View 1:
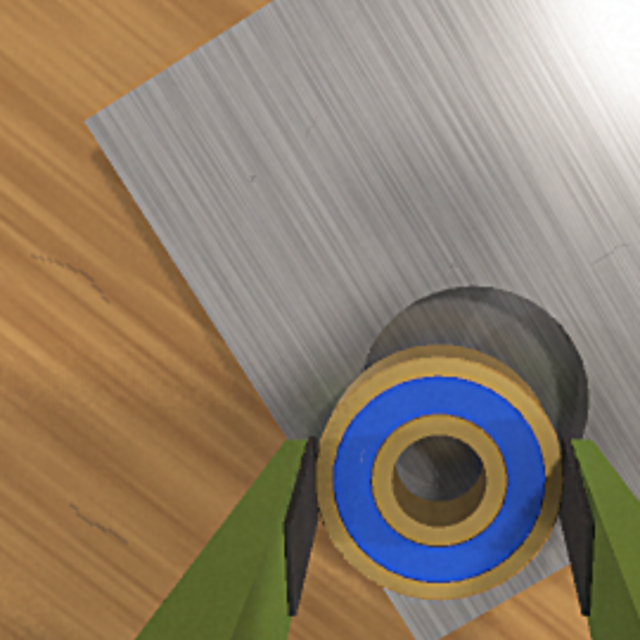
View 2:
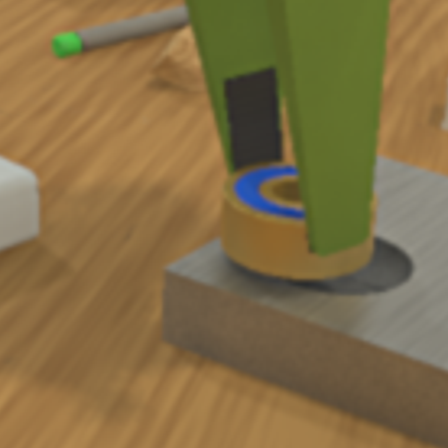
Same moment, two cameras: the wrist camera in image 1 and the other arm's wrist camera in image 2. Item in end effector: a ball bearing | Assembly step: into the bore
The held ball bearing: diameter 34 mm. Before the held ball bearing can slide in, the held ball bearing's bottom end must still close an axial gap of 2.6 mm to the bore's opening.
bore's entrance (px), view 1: (473, 401)
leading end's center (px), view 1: (439, 459)
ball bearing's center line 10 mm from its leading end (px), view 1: (439, 476)
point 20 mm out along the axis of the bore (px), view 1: (478, 429)
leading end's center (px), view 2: (296, 244)
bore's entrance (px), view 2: (337, 259)
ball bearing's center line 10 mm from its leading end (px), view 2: (300, 202)
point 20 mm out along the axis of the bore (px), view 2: (346, 176)
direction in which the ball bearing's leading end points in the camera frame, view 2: [-0.10, 0.86, 0.51]
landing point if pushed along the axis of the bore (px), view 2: (295, 255)
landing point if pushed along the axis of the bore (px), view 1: (439, 455)
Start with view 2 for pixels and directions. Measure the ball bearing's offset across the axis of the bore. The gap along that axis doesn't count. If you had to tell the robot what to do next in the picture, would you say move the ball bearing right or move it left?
I'd say move it right.
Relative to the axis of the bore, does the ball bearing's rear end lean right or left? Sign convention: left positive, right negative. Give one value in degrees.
0
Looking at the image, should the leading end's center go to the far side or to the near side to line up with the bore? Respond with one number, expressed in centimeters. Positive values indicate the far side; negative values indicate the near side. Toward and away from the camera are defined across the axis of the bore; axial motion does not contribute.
0.0
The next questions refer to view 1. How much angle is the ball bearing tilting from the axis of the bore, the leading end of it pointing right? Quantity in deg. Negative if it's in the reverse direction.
0
